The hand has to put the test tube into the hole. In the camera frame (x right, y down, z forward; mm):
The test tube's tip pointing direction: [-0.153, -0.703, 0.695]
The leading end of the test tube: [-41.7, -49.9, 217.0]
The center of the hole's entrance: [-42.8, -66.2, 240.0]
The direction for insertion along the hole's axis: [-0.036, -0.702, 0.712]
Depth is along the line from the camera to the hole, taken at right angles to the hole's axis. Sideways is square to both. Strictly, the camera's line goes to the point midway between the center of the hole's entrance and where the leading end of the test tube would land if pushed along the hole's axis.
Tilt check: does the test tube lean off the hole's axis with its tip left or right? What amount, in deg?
7° left
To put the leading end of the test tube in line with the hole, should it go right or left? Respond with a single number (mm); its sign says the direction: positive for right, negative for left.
1
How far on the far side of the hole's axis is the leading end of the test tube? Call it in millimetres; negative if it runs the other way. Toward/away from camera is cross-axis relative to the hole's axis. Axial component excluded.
-4
